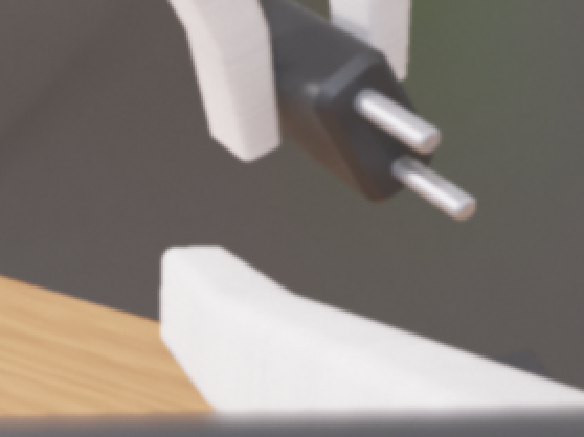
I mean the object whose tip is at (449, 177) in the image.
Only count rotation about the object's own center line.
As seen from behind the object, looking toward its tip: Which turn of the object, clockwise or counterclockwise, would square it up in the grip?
counterclockwise
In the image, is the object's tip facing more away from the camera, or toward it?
toward
